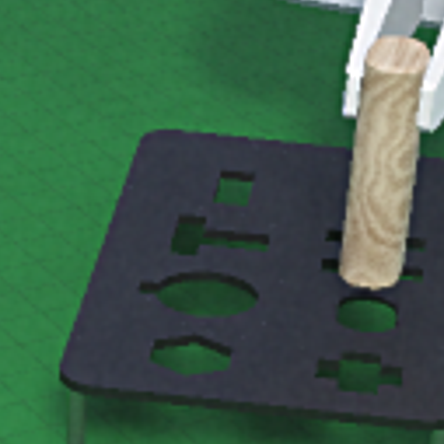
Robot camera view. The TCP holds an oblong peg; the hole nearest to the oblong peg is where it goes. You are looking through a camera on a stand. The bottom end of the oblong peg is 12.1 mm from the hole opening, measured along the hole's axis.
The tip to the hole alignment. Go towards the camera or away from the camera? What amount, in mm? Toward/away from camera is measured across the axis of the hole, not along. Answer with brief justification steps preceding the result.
Tip at [370, 271], hole at [367, 310]
Gap along the axis ≈ 12.1 mm
Pushed straight in, it lands at [366, 310]
Its miss has a component of 0.0 px away from the camera
Scale that way ≈ 1.58 px/mm
Offset = 0.0 / 1.58 = 0.0 mm
Answer: 0.0 mm
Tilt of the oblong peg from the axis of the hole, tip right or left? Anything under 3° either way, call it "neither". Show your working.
Tip at [370, 271]
50 mm back along its center line: [391, 104]
If it were straight, that would be at [387, 101]
The difference has a component of 4.7 px right
At about 3.76 px/mm, that's 4.7 / 3.76 = 1.3 mm
Its rear end leans asin(1.3 / 50) = 1° that way, so its tip points left
Answer: neither
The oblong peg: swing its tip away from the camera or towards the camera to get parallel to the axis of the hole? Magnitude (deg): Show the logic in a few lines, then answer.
If it were straight, the oblong peg would be seen about 65° from end-on
It's seen about 63° from end-on
Its rear end leans 65 - 63 = 2° towards the camera, so its tip points away from the camera
Answer: towards, 2°
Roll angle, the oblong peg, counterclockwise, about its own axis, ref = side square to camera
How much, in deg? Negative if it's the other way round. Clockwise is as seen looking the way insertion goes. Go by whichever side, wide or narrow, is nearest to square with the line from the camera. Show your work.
Across its tip, its midline runs from [346, 266] to [395, 276]
Square to the camera, that would run from [345, 268] to [395, 274]
So it's rolled about 7° clockwise
Answer: -7
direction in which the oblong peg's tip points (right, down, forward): [-0.13, 0.84, 0.53]
